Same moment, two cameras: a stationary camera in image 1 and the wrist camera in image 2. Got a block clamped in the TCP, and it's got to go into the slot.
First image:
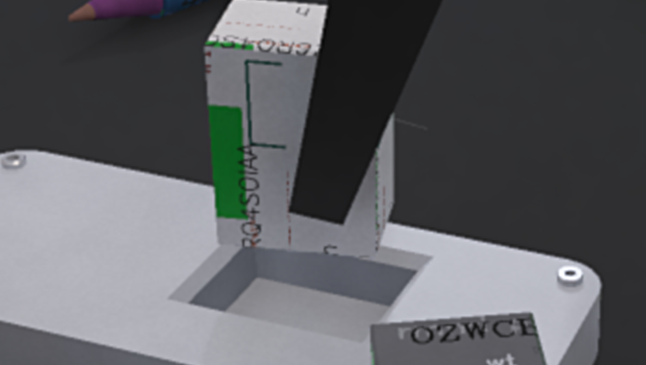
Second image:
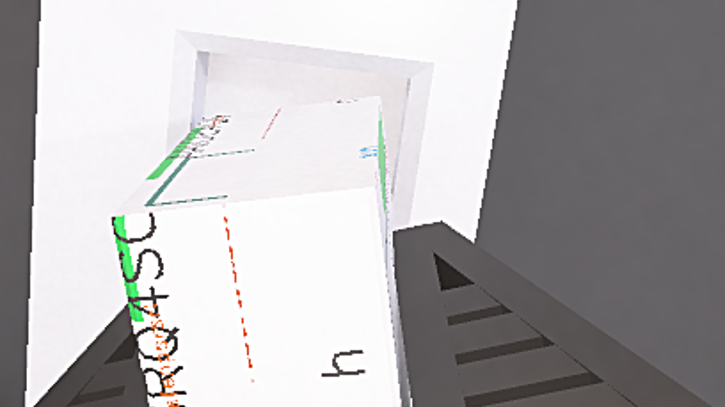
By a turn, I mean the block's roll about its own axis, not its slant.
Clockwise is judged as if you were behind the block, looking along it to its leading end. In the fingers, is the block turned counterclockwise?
no

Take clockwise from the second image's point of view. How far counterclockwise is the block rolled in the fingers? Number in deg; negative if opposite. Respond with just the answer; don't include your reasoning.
-7

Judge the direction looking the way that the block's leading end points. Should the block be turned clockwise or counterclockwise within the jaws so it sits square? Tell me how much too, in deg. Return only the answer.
7° counterclockwise

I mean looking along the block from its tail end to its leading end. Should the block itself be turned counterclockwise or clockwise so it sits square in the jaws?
counterclockwise
